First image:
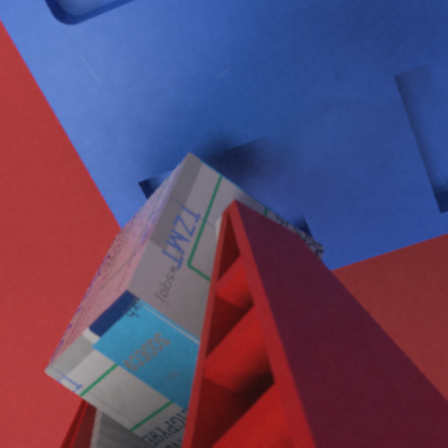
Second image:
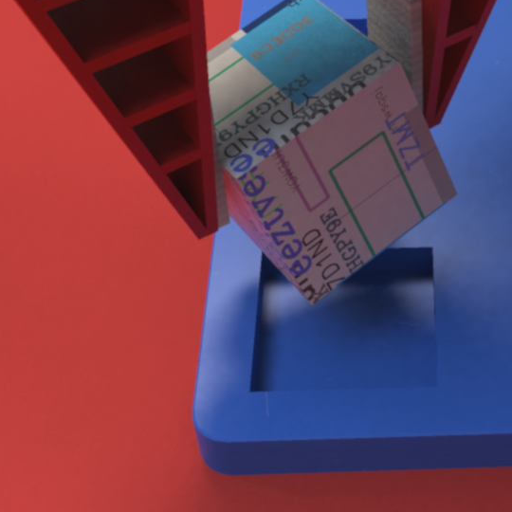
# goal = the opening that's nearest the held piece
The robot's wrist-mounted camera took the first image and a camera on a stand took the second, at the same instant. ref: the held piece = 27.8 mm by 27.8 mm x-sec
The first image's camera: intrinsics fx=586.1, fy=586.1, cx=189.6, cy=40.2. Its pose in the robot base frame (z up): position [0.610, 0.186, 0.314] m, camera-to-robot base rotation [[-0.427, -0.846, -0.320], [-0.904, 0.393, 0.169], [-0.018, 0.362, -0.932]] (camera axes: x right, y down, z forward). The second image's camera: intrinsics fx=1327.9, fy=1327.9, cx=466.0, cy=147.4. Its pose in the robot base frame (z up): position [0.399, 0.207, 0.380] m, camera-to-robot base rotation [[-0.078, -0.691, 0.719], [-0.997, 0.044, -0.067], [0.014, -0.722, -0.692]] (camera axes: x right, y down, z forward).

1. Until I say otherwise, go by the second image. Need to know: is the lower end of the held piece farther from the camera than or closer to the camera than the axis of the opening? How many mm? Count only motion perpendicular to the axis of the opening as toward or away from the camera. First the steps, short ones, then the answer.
The second image: leading end at [340, 205], opening at [345, 315]
The first image: leading end at [213, 238], opening at [228, 213]
Let g be the gap along the axis, d the offset away from the second image's camera, and s the offset to the right in the second image
s ≈ 0.4 mm
In the second image it looks 17.2 mm out along the axis: 0.63 g + 0.78 d = 17.2
In the first image it looks 4.3 mm out along the axis: 0.61 g - 0.73 d - 0.31 s = 4.3
Solving: g = 17.1 mm, d = 8.2 mm
=> Farther, 8.2 mm
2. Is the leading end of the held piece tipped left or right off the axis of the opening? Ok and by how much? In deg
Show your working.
Leading end at [340, 205]
20 mm back along its center line: [293, 117]
If it were straight, that would be at [333, 111]
The difference has a component of 40.4 px left
At about 6.84 px/mm, that's 40.4 / 6.84 = 5.9 mm
Its tail end leans asin(5.9 / 20) = 17° that way, so its leading end points right
=> Right, 17°
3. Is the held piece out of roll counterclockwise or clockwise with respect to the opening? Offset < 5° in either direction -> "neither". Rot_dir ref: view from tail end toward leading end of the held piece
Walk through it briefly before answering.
Across its leading end, its midline runs from [268, 258] to [409, 154]
Matched to the opening, that would run from [257, 225] to [424, 185]
So it's rolled about 34° counterclockwise
=> Counterclockwise
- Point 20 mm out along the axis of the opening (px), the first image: [233, 283]
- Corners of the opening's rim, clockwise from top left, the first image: [137, 182], [268, 135], [315, 242], [192, 282]
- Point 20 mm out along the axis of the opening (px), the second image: [339, 231]
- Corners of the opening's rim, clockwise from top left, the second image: [261, 251], [432, 246], [437, 386], [249, 392]
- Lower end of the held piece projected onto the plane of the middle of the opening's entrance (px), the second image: [345, 276]
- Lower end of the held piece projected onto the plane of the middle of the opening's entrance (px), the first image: [212, 183]
